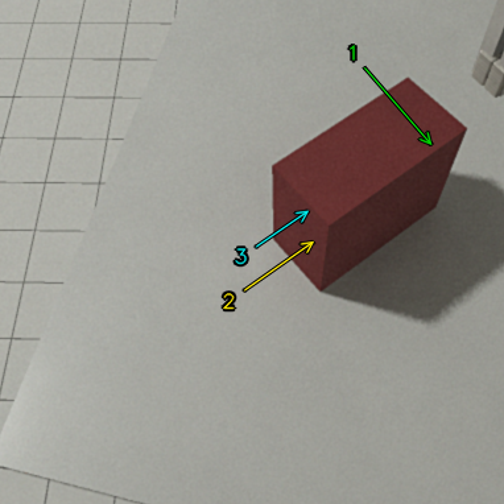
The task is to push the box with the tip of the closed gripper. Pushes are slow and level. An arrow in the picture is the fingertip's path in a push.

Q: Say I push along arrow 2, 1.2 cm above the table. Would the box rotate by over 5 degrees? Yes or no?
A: No
